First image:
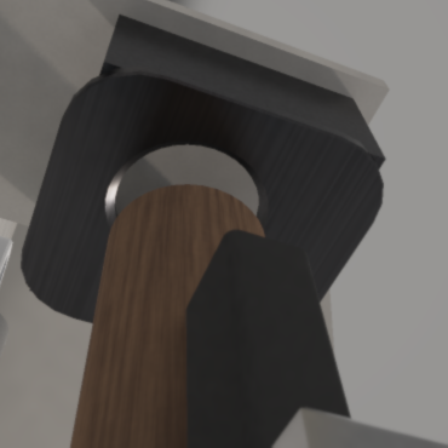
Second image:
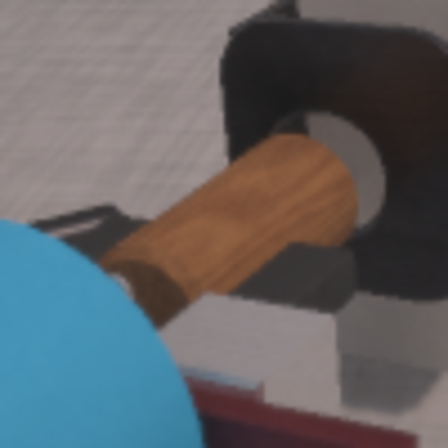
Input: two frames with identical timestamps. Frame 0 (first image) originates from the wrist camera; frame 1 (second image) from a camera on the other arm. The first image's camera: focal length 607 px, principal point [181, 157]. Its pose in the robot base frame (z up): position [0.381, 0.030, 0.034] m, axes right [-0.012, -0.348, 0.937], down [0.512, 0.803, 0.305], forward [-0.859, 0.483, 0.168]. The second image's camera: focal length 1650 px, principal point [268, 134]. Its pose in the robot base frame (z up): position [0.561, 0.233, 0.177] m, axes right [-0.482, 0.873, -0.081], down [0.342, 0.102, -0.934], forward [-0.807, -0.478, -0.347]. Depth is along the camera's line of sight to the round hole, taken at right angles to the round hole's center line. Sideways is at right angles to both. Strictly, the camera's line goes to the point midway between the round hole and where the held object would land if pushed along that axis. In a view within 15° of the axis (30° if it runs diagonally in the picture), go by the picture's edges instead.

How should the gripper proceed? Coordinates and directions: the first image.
It's lined up and straight, so push it straight in.
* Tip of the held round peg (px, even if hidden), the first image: [186, 242]
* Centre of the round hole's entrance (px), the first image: [186, 211]
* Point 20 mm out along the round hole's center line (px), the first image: [186, 293]
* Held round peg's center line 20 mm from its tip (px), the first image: [186, 337]
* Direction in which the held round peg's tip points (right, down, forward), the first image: [0.01, -0.51, 0.86]
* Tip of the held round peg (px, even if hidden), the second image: [305, 190]
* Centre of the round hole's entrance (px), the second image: [324, 175]
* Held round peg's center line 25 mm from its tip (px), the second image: [240, 241]
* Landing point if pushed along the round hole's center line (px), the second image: [324, 175]
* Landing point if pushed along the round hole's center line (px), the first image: [187, 211]
